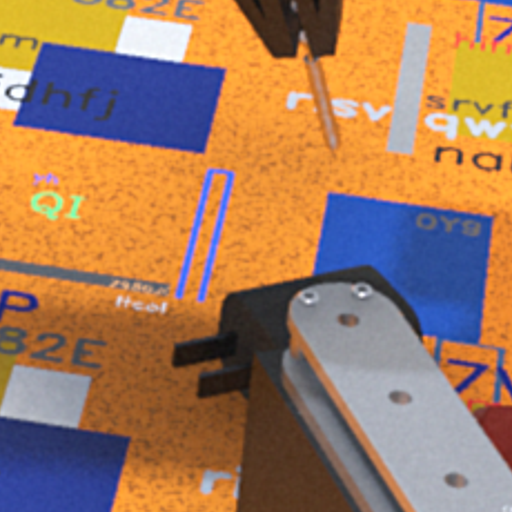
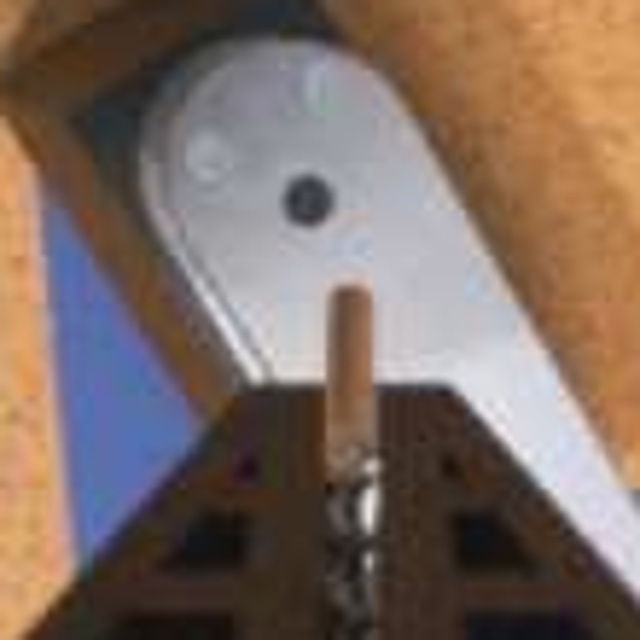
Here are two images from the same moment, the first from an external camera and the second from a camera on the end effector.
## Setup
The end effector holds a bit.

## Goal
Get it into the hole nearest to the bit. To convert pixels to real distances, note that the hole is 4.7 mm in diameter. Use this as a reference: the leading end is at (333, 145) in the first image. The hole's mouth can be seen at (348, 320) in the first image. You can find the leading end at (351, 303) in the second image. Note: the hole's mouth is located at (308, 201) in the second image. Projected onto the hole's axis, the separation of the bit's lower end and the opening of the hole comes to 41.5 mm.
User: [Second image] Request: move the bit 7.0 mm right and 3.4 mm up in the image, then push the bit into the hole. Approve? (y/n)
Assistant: No. Tilt the bit's back end 14° right and 15° up in the image, pivoting on its leading end. Then make that move, and slide it straight in.
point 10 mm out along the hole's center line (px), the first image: (354, 278)
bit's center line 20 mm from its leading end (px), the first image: (314, 69)
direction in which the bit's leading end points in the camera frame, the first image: [0.25, 0.72, 0.64]
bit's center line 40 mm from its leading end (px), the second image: (350, 582)
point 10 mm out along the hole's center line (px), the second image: (336, 211)
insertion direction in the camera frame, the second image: [-0.30, -0.19, 0.94]
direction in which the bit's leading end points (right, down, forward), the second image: [-0.04, -0.44, 0.90]
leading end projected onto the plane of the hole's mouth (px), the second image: (228, 243)
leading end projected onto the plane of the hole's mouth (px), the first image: (310, 322)
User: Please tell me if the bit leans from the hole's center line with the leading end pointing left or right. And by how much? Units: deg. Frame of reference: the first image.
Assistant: right, 16°
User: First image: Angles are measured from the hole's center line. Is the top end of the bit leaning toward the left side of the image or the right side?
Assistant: Left side
